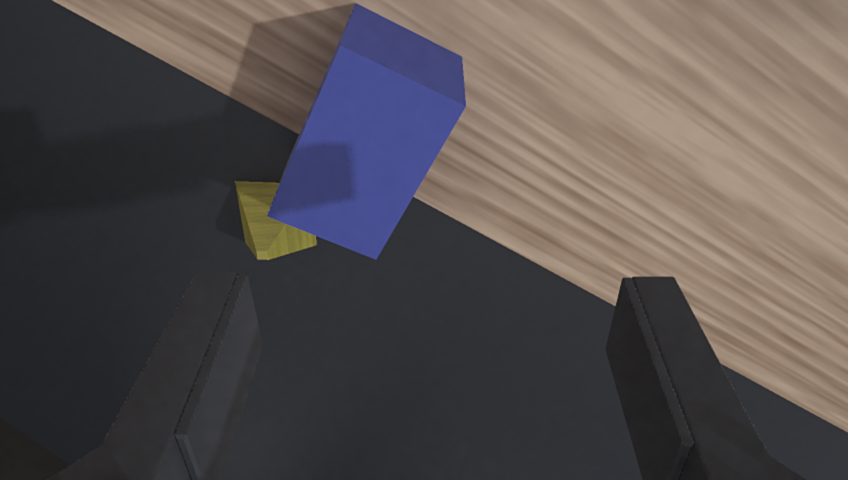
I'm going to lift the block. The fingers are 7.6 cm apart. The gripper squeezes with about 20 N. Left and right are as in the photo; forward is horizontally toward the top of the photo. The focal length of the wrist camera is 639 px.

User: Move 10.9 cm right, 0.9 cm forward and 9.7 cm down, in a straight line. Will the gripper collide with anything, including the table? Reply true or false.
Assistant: false

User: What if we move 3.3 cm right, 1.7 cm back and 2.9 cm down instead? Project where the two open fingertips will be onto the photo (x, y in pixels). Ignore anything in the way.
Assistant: [415, 283] and [703, 286]

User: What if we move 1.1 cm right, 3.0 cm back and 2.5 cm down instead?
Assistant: [335, 328] and [615, 331]

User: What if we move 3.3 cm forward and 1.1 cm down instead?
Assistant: [243, 147] and [629, 150]

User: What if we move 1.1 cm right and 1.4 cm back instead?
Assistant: [315, 354] and [653, 358]

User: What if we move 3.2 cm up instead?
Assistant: [213, 437] and [654, 443]

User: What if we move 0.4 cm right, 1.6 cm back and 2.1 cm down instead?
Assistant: [299, 299] and [599, 302]

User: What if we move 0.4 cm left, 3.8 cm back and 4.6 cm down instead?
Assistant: [297, 299] and [545, 302]
